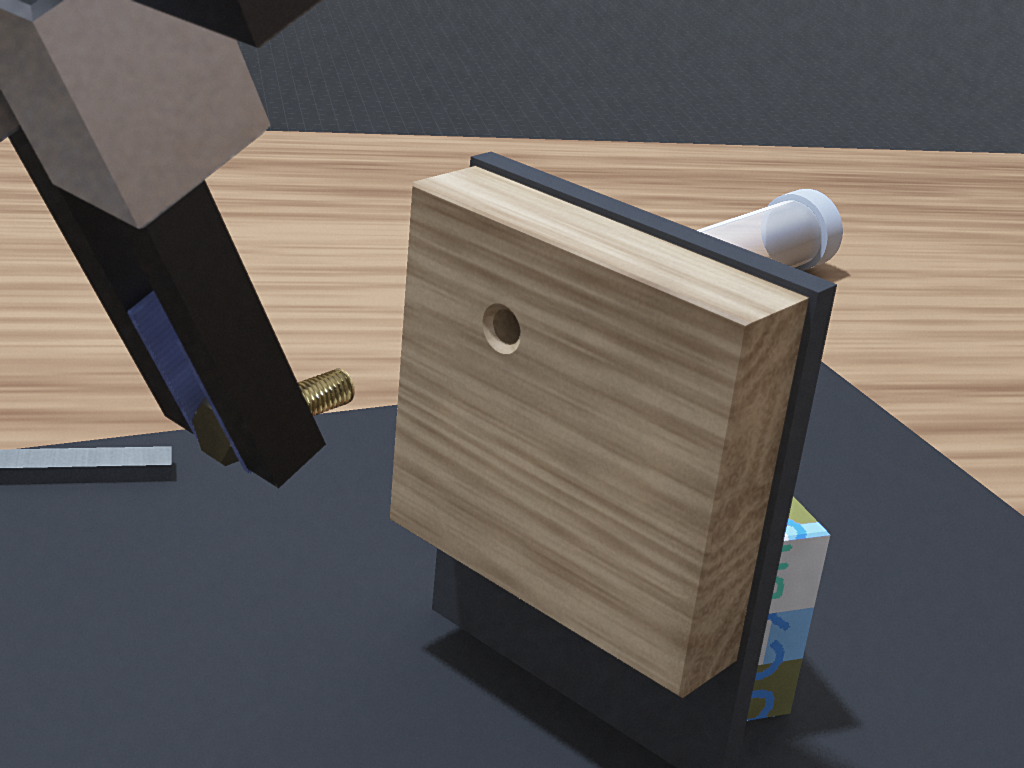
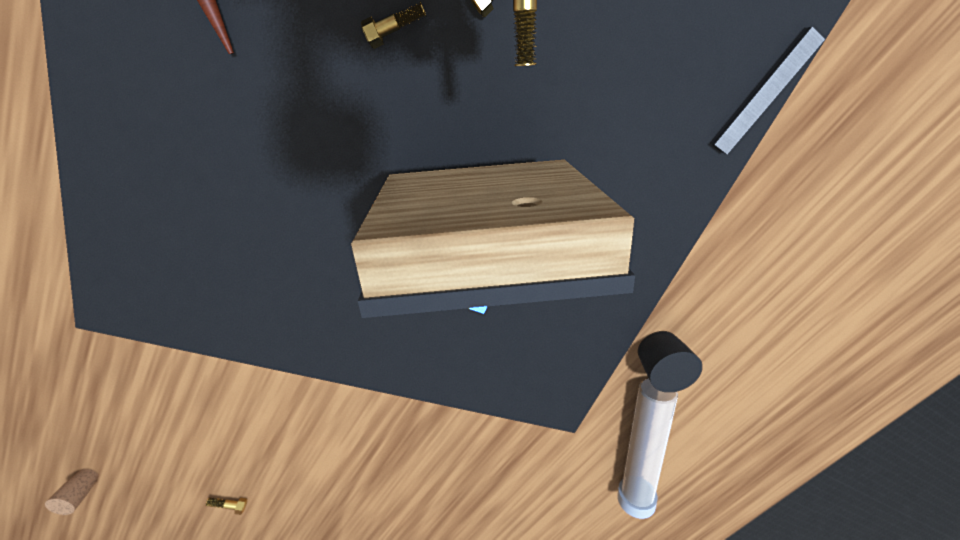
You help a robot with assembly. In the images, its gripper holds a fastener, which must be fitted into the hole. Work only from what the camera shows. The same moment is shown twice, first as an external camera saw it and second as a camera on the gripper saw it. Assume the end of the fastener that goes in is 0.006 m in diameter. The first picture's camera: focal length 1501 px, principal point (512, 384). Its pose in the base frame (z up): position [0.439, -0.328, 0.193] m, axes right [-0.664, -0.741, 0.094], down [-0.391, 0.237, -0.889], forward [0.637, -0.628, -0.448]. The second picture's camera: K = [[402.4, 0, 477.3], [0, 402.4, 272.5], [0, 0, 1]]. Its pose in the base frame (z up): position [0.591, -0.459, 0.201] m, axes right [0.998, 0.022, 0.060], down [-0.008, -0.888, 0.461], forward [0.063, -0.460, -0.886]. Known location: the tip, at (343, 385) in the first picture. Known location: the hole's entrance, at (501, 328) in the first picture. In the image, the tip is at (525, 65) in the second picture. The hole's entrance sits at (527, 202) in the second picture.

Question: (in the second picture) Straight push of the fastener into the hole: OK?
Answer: Yes. It's lined up and straight, so slide it straight in.
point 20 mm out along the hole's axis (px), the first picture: (420, 358)
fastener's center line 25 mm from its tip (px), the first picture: (216, 431)
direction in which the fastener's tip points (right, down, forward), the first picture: [0.68, -0.27, 0.68]
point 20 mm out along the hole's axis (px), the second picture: (526, 133)
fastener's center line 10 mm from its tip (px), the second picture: (525, 20)
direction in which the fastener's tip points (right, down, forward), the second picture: [0.06, 0.88, 0.46]
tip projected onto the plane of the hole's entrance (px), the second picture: (527, 202)
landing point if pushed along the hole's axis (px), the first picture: (501, 328)
